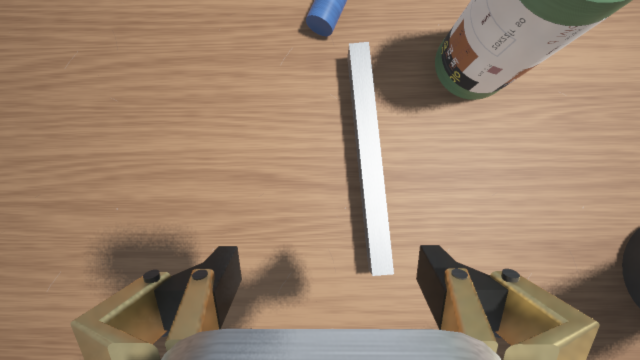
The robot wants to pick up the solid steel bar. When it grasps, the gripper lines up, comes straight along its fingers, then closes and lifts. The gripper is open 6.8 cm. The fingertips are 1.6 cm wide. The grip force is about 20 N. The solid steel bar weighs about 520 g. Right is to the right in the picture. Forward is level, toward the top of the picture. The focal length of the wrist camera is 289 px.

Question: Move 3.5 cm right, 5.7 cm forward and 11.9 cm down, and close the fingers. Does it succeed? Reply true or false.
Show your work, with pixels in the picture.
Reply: Open fingertips: [329, 162] and [414, 161]
Their height above the table: 1.8 cm
Way in: clear.
The fingers overlap it by 0.8 cm from their tips.
Width at the pads: 1.7 cm
Once gripped, the pads press on it head-on.
Weight: about 520 g
Center of mass: [368, 156]
The pads can hold that.
Answer: true

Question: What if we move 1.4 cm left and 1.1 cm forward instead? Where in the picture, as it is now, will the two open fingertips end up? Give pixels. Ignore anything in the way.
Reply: [204, 234] and [379, 233]

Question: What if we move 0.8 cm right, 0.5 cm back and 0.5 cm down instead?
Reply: [262, 273] and [434, 272]

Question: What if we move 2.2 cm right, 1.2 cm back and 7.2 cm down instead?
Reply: [309, 260] and [418, 260]
